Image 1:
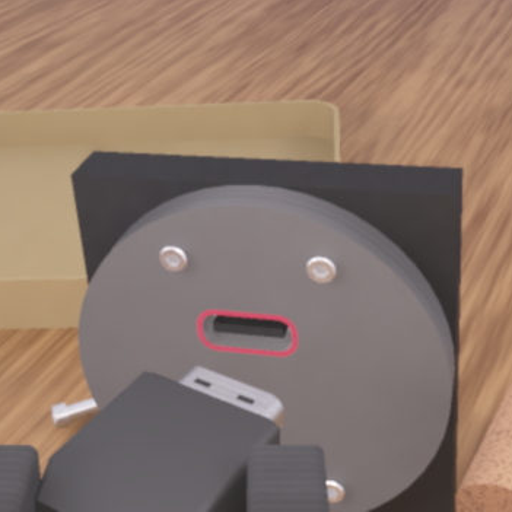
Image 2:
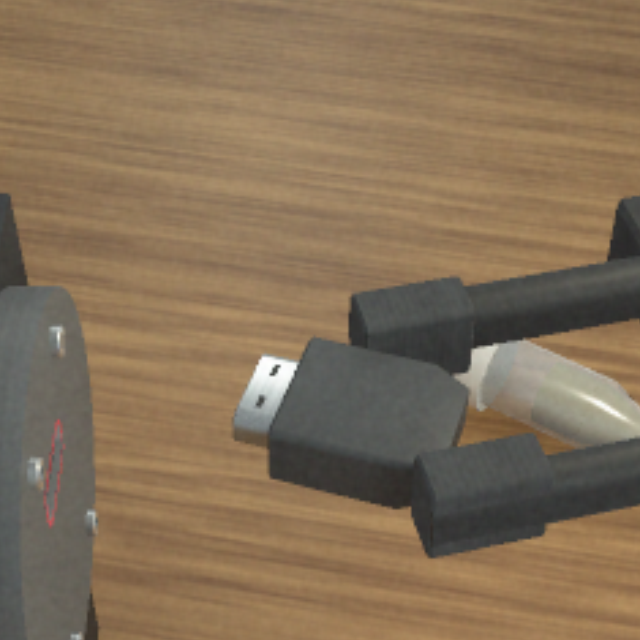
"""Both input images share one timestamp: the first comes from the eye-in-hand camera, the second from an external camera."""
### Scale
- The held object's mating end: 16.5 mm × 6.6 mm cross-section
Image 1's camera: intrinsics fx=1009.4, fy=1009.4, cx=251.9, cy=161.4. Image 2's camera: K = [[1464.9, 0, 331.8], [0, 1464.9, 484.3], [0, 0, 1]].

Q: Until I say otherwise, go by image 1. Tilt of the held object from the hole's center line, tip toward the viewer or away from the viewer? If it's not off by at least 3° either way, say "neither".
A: toward
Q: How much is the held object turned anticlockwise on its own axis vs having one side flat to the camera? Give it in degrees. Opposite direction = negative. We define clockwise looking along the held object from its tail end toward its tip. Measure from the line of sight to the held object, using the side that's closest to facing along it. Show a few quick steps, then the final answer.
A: Across its tip, its midline runs from [189, 378] to [284, 416]
Square to the camera, that would run from [195, 357] to [276, 437]
So it's rolled about 33° anticlockwise
So: 33
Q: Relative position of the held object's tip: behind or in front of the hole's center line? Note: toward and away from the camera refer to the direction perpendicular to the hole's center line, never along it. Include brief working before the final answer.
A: Image 1: tip at [235, 397], hole at [246, 333]
Image 2: tip at [248, 396], hole at [54, 472]
Let g be the gap along the axis, d the offset away from image 1's camera, and s the offset to the right in image 1
s ≈ 2.6 mm
In image 1 it looks 9.1 mm out along the axis: 0.61 g + 0.79 d - 0.01 s = 9.1
In image 2 it looks 30.0 mm out along the axis: 0.98 g + 0.08 d + 0.15 s = 30.0
Solving: g = 31.2 mm, d = -12.6 mm
So: in front
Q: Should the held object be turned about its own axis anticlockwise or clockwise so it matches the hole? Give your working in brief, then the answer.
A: Across its tip, its midline runs from [189, 378] to [284, 416]
Matched to the hole, that would run from [189, 381] to [284, 413]
So it's rolled about 4° clockwise
So: anticlockwise
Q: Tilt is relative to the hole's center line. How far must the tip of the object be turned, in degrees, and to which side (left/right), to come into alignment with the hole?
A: 15 degrees, left
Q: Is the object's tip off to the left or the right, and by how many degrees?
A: The right, 15°
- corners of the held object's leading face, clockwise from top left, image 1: [188, 361], [285, 397], [284, 433], [190, 396]
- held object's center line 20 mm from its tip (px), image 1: [155, 482]
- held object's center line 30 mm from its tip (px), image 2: [433, 439]
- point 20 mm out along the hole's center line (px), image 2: [179, 473]
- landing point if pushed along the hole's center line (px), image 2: [50, 393]
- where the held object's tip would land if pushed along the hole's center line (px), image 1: [283, 285]
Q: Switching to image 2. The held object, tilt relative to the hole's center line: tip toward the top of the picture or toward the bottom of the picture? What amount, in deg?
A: up, 13°
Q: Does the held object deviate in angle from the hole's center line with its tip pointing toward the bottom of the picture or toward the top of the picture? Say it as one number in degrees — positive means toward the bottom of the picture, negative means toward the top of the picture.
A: -13
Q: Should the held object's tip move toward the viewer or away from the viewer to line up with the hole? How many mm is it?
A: away, 3.5 mm
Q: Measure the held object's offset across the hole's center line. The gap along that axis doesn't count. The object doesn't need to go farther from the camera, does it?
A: Yes, it does.
